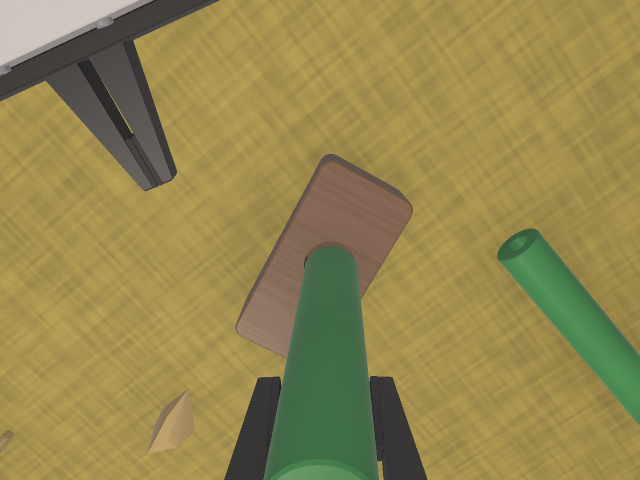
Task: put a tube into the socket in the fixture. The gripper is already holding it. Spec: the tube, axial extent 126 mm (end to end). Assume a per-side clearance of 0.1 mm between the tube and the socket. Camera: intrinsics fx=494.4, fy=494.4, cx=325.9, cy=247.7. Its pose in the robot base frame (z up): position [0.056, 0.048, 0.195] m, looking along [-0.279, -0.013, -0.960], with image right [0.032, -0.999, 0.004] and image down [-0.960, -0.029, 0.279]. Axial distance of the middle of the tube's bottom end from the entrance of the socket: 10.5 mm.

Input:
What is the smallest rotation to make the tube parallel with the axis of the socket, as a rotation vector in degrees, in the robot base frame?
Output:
[2, 2, 0]
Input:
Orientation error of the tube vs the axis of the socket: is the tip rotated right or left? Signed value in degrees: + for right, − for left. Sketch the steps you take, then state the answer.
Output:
Tip at [331, 271]
50 mm back along its center line: [328, 325]
If it were straight, that would be at [333, 321]
The difference has a component of 4.6 px left
At about 3.04 px/mm, that's 4.6 / 3.04 = 1.5 mm
Its back end leans asin(1.5 / 50) = 2° that way, so its tip points right
So: 2
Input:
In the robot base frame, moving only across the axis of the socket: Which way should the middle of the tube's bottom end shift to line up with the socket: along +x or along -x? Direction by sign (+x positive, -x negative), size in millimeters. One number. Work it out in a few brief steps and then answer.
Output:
Move right ≈ -0.6 mm, along [0.07, -1.00, 0.00]
Move farther from the camera ≈ 1.0 mm, along [-1.00, -0.07, 0.00]
x: -0.6 × 0.07 + 1.0 × -1.0 = -1.0 mm
So: -1.0
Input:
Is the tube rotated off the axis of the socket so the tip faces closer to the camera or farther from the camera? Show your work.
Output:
If it were straight, the tube would be seen about 19° from end-on
It's seen about 21° from end-on
Its back end leans 21 - 19 = 2° farther from the camera, so its tip points closer to the camera
So: Closer
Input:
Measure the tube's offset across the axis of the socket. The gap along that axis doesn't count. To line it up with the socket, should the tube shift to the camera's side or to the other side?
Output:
the other side
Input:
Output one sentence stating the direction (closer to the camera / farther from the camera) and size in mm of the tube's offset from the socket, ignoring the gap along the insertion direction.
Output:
The tube is 1.0 mm closer to the camera.
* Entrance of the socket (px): [329, 266]
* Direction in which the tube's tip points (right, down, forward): [0.02, -0.31, 0.95]
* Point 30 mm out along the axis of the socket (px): [330, 290]
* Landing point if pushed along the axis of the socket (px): [330, 264]
